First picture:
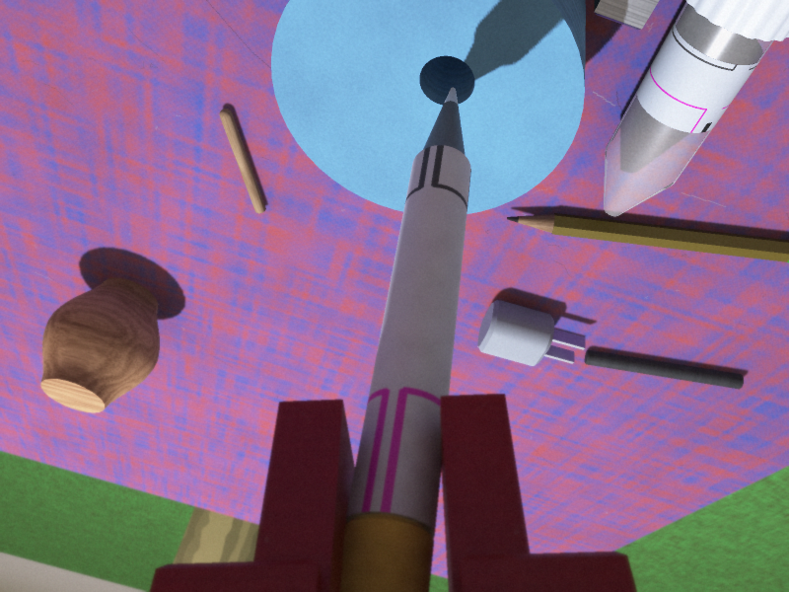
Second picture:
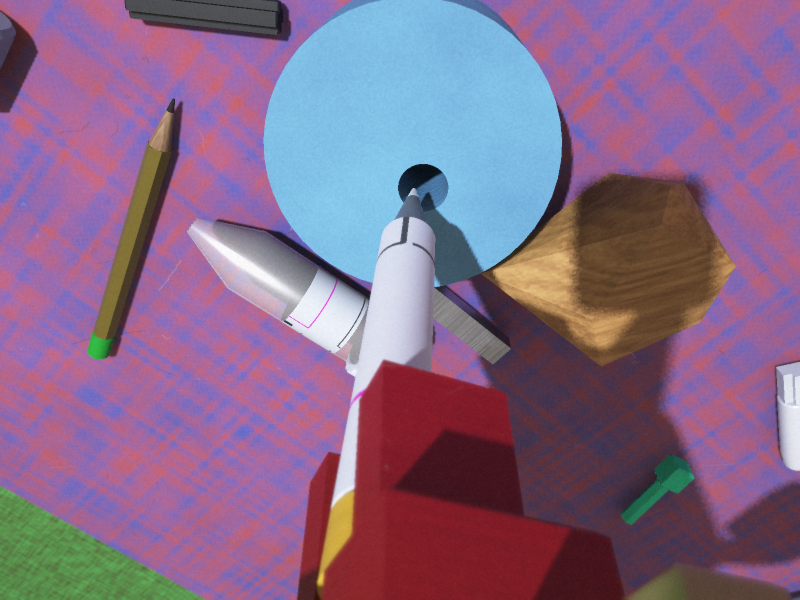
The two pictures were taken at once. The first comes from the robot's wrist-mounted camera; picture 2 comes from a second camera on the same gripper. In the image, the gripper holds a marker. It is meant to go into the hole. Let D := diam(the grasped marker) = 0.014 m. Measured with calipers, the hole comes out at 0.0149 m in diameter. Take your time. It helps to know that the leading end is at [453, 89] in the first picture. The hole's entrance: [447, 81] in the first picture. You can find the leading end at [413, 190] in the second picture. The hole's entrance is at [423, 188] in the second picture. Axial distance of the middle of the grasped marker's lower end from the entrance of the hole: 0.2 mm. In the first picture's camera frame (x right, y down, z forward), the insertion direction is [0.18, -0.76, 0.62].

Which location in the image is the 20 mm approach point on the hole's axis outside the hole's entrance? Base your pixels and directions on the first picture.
[435, 126]
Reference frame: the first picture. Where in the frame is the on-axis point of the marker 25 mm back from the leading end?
[444, 148]
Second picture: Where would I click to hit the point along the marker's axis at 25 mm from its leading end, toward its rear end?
[409, 227]
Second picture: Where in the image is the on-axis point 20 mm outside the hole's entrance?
[422, 214]
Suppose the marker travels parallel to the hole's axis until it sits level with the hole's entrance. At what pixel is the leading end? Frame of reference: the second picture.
[413, 190]
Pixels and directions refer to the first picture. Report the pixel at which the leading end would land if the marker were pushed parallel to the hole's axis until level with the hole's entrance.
[453, 89]
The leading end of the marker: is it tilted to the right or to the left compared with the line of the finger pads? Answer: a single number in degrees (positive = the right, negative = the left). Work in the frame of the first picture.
+8
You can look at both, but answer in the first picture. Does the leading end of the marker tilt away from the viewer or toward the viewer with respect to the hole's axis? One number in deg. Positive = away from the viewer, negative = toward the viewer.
+1
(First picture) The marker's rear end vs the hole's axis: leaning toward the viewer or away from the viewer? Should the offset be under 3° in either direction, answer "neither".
neither
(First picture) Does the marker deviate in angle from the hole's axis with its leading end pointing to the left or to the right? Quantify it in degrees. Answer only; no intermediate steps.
3° left
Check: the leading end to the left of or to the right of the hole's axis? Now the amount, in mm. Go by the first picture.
2.1 mm right
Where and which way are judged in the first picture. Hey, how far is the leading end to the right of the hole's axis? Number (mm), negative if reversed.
+2.1
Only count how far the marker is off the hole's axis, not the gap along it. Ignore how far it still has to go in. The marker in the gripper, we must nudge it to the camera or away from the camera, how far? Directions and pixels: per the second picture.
To the camera, 0.7 mm.
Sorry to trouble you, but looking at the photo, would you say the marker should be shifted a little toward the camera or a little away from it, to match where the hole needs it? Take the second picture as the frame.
toward
